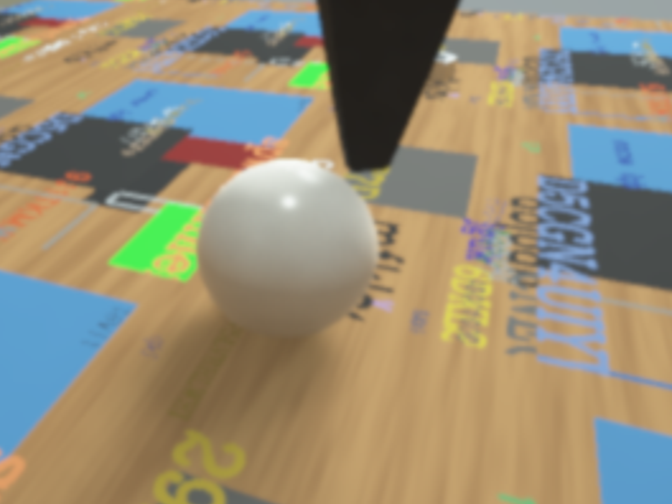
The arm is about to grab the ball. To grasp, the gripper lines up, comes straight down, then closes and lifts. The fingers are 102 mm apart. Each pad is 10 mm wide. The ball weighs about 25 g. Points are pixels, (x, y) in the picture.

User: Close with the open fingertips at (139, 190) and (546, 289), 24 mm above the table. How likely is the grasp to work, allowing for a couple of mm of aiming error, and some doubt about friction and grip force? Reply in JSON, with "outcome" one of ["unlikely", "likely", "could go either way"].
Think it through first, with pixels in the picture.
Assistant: Way in: clear.
The fingers overlap it by 19 mm from their tips.
Width at the pads: 40 mm
Once gripped, the pads press on it about 15° from head-on.
Weight: about 25 g
Center of mass: (284, 249), 7 mm horizontally from the middle of where it's gripped
The pads can hold that.
Answer: {"outcome": "likely"}
